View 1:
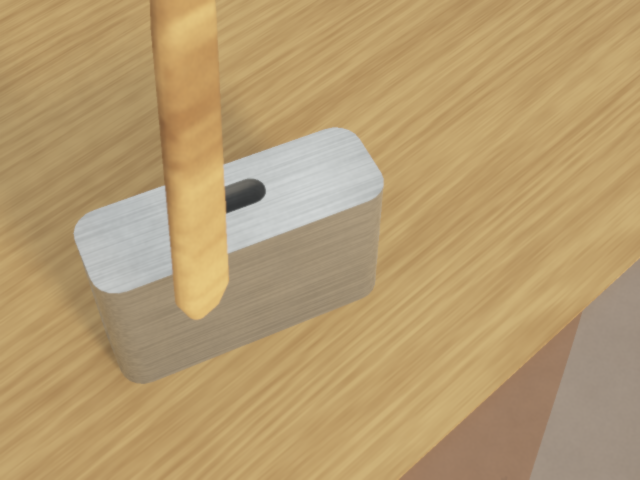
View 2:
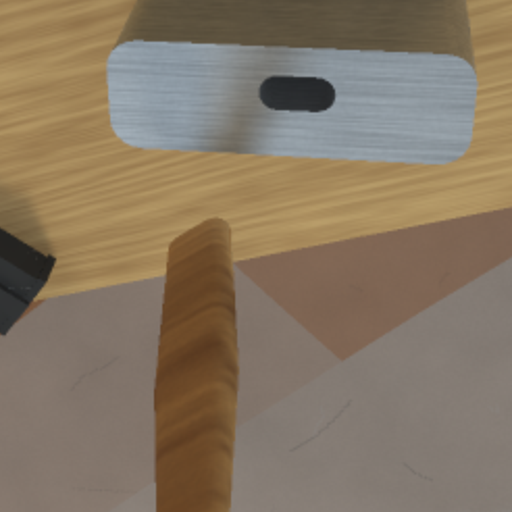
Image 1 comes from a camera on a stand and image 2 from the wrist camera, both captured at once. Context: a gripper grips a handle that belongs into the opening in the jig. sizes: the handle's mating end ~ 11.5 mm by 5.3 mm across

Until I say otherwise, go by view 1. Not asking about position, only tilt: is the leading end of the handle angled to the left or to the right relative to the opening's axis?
left
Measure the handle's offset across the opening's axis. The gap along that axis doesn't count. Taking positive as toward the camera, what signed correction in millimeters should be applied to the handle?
-28.0 mm
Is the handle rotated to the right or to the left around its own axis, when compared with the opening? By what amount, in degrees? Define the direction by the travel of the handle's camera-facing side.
31 degrees right
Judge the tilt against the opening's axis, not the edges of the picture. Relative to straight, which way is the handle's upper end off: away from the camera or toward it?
Its upper end is off away from the camera.
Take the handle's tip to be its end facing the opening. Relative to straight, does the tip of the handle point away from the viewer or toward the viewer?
toward
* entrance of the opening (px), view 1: [235, 196]
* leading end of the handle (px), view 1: [203, 307]
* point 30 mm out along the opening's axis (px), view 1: [224, 90]
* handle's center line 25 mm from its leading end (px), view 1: [195, 190]
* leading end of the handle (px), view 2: [200, 233]
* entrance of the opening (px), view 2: [297, 94]
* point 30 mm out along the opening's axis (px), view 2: [281, 193]
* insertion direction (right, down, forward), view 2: [0.14, -0.49, 0.86]
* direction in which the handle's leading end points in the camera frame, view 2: [0.00, -0.25, 0.97]
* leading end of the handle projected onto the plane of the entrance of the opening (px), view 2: [205, 214]
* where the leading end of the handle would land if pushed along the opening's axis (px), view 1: [206, 324]
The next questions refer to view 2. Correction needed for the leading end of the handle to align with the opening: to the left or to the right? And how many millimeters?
11.0 mm right
